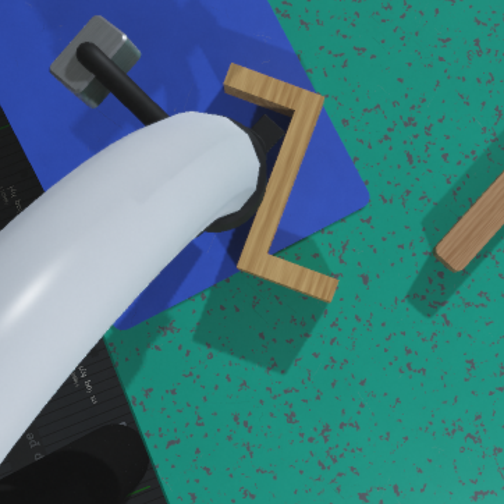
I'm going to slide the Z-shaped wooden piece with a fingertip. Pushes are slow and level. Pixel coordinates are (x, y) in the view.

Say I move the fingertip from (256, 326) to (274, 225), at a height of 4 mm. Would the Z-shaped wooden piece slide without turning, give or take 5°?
Yes.
